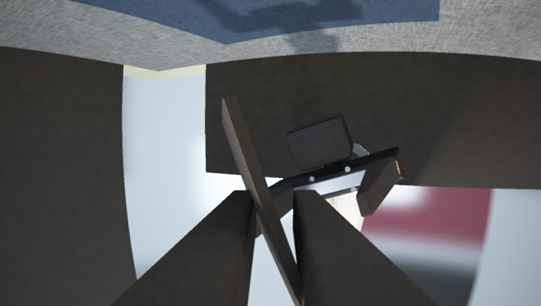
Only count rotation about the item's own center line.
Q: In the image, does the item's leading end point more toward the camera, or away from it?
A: Away
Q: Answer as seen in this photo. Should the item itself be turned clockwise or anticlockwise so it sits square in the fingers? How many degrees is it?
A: Clockwise, 19.1°
